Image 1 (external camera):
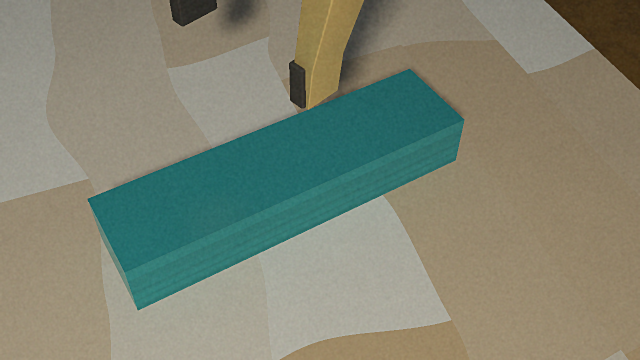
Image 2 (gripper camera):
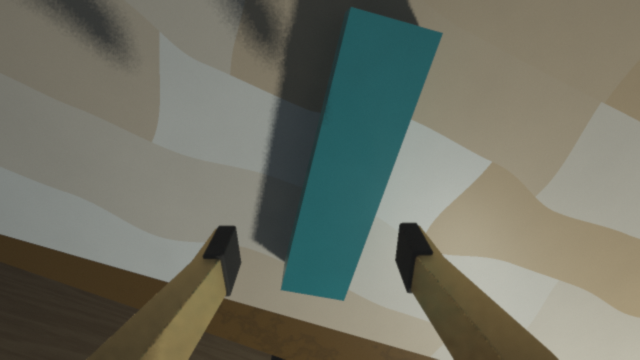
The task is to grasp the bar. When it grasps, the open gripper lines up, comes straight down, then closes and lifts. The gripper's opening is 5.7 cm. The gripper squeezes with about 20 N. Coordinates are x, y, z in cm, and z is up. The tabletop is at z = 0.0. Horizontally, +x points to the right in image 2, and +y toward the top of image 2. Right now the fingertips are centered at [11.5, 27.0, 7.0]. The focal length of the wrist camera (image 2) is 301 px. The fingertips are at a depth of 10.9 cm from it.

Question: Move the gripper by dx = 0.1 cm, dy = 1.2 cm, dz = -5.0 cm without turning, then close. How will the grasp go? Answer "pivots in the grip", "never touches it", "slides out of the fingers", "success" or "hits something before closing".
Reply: hits something before closing

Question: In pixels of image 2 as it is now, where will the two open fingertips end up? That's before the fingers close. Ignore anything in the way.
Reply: [261, 163] and [375, 161]
